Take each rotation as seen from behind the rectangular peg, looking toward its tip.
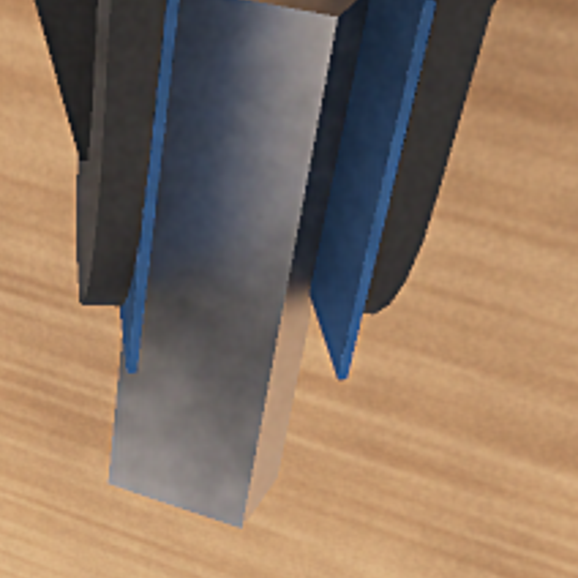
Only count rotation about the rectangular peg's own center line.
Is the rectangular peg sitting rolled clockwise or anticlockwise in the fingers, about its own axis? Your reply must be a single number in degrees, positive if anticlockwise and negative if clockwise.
-28.4
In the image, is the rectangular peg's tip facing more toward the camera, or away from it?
away
